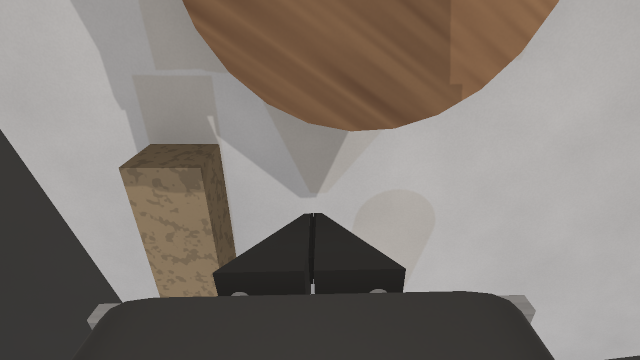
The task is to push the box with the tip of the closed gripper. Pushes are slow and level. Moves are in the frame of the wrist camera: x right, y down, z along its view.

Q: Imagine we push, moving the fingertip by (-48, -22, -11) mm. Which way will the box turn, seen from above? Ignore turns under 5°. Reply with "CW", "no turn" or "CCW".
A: CCW

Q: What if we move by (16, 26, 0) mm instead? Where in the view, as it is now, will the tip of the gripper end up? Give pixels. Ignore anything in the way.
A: (353, 288)
